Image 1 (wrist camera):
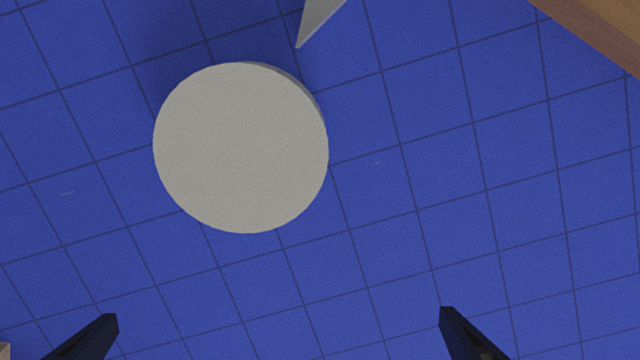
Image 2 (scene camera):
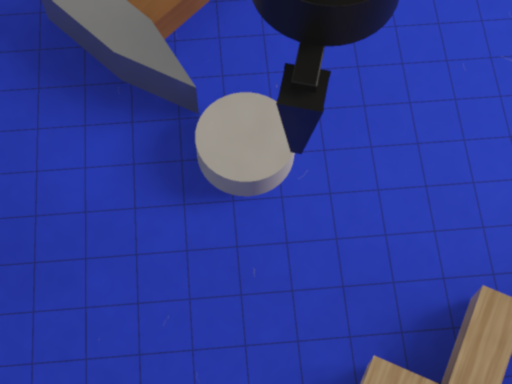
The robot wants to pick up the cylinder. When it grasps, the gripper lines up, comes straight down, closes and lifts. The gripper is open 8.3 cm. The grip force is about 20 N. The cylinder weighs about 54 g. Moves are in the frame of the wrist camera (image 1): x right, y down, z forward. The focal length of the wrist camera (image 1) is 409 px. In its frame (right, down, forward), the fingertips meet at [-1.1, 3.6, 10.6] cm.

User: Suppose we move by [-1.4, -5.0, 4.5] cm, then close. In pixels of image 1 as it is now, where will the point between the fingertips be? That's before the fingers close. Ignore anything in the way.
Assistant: [254, 141]

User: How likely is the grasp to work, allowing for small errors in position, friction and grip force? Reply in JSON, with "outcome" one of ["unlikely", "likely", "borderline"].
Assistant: {"outcome": "likely"}

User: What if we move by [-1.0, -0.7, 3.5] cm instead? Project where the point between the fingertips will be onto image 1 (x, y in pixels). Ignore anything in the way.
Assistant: [259, 265]
